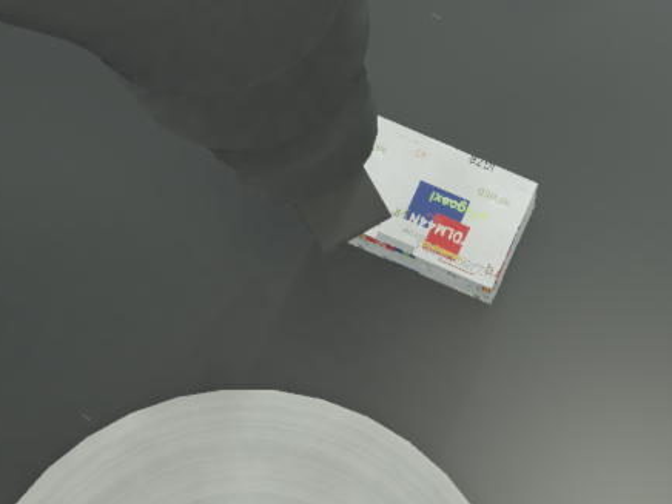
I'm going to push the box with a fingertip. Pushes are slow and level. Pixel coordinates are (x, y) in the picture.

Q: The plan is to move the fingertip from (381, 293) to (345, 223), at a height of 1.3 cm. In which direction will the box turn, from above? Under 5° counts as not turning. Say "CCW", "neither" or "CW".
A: CW
